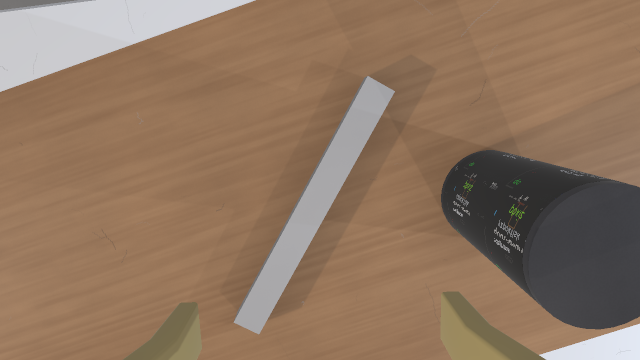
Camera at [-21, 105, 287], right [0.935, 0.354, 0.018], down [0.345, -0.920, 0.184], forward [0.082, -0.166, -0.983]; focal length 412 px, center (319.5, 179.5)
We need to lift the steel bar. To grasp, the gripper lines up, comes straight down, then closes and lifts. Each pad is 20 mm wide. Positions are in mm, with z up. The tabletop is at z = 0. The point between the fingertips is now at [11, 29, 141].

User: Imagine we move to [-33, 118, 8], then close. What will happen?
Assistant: A finger hits the steel bar on the way in.
